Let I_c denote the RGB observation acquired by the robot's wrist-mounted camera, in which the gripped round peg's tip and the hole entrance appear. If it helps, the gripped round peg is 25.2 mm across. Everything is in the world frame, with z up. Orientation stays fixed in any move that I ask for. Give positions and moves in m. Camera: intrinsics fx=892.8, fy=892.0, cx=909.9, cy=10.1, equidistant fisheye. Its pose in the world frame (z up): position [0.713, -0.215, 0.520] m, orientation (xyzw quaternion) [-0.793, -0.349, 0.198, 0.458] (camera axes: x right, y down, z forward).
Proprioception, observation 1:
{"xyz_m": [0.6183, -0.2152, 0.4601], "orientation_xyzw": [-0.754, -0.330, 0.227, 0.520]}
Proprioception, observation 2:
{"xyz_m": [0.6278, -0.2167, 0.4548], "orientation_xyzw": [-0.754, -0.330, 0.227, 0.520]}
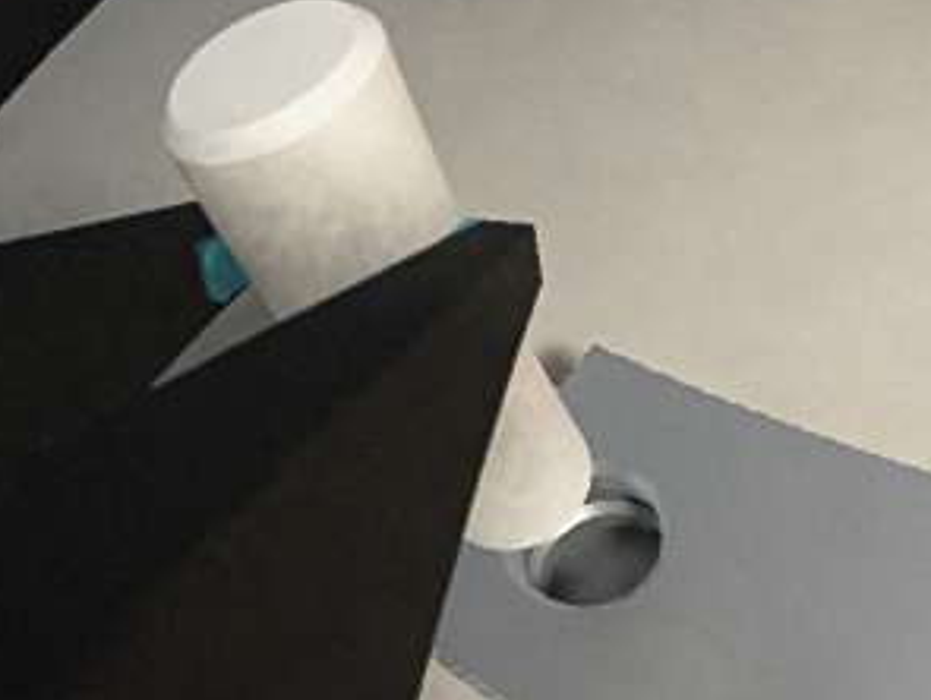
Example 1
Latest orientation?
[-0.754, -0.330, 0.227, 0.520]
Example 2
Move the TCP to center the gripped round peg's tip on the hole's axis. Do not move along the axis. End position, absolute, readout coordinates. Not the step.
[0.6261, -0.2116, 0.4548]
